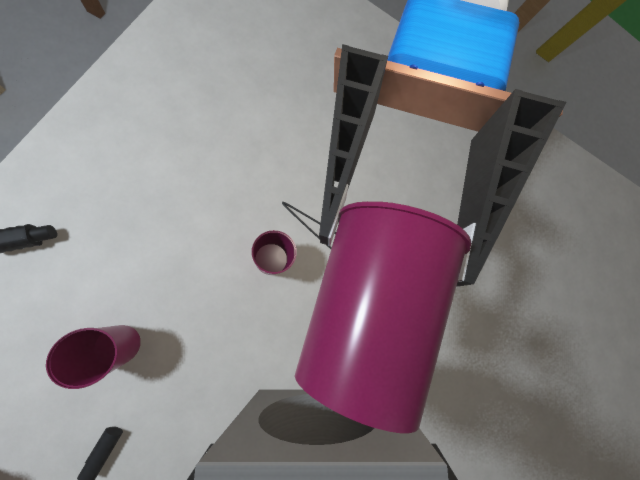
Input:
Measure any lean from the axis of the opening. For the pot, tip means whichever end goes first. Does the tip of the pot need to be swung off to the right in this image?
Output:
Yes.
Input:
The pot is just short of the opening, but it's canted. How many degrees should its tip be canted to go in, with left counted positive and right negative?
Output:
-18.3°
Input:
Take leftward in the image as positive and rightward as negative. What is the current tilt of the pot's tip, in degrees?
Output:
18.3°
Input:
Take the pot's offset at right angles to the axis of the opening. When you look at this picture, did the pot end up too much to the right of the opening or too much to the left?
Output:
right
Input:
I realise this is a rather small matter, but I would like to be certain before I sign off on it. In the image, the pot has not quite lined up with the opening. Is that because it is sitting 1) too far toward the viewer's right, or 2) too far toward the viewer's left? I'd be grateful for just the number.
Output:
1
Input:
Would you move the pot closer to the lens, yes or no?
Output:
No
